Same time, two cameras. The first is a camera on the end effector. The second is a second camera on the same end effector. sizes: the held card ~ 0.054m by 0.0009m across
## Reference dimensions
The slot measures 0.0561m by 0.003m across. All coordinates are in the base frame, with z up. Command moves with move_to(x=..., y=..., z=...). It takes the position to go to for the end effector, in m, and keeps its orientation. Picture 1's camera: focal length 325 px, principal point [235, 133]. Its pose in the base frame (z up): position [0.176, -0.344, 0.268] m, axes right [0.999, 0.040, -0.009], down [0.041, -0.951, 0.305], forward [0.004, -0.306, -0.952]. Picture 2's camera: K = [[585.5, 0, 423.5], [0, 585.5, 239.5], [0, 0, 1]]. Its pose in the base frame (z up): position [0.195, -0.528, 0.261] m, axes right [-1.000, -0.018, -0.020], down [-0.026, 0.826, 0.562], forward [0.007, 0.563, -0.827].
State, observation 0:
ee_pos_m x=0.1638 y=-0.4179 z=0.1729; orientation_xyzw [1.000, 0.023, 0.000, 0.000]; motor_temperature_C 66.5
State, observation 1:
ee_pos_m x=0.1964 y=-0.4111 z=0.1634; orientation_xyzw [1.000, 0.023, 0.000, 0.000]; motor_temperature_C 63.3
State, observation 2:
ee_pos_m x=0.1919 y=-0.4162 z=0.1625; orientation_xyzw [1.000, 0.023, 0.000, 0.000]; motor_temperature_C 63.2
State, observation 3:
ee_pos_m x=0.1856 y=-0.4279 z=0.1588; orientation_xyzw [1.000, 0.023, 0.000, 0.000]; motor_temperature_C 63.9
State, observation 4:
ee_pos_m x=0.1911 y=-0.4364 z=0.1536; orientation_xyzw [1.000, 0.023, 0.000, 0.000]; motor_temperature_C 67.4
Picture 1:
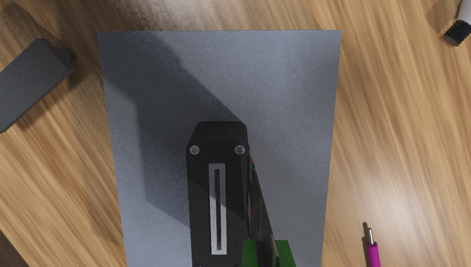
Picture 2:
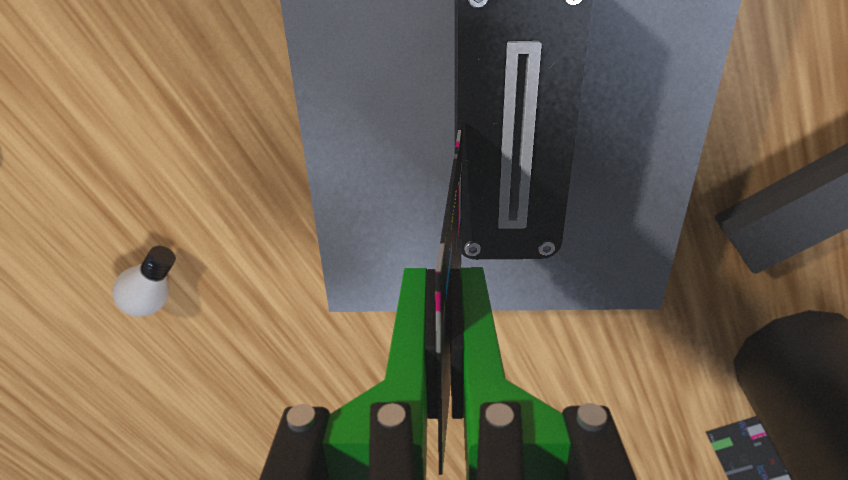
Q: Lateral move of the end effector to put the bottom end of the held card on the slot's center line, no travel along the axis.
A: move_to(x=0.1741, y=-0.4558, z=0.1536)
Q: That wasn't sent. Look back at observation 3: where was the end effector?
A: x=0.1856 y=-0.4279 z=0.1588
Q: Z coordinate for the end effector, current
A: 0.1536 m
